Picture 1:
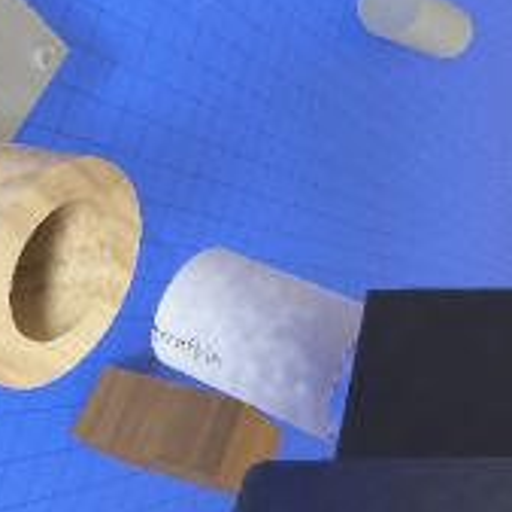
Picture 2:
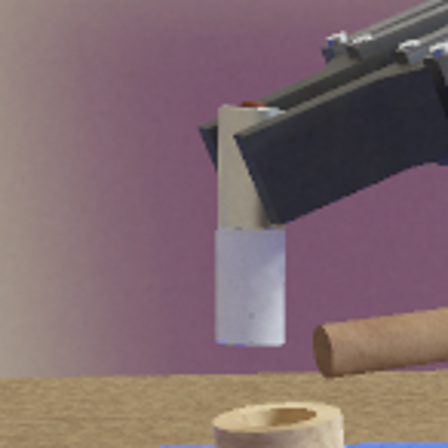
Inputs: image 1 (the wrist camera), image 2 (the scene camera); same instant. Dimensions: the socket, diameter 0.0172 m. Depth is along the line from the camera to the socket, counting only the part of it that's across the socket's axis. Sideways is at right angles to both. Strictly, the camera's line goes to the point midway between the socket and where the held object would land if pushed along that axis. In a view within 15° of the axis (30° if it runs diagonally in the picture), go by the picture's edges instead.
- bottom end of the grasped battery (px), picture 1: (194, 303)
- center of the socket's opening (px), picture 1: (66, 268)
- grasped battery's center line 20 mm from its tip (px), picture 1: (328, 362)
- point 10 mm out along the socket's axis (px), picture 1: (134, 283)
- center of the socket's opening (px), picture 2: (277, 416)
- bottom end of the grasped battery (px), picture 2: (249, 343)
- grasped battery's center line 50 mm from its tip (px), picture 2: (253, 108)
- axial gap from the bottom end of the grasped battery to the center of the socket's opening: 16 mm
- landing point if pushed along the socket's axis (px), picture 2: (257, 415)
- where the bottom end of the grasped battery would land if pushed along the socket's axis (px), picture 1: (88, 280)
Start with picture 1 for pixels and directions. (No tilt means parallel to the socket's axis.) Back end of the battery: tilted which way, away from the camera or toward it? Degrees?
Toward the camera, 4°
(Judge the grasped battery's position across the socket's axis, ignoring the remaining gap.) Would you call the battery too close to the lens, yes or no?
No
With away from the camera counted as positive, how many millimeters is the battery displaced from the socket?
5 mm
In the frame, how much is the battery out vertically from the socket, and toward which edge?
1 mm, toward the bottom edge
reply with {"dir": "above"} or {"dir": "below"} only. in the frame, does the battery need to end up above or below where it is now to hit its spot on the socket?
{"dir": "above"}
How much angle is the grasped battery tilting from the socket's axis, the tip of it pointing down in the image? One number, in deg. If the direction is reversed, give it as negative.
-9
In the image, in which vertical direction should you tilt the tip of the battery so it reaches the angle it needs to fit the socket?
Down
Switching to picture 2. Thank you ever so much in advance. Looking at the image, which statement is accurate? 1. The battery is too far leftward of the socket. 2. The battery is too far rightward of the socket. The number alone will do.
1
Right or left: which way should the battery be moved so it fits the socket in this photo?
right
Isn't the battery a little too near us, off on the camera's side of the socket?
No
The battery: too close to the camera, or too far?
Too far
